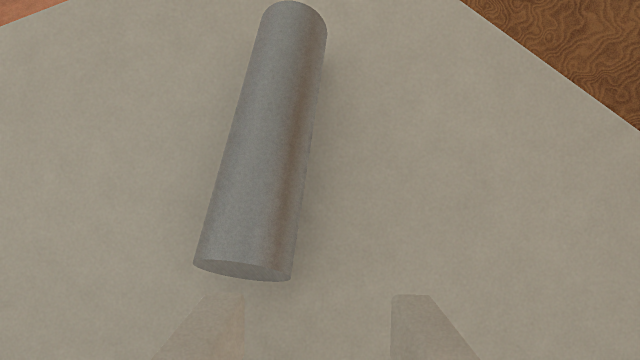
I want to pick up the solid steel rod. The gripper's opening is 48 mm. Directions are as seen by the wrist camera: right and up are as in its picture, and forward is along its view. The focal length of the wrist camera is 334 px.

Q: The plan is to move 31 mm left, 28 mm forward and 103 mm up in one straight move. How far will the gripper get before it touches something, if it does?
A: All the way
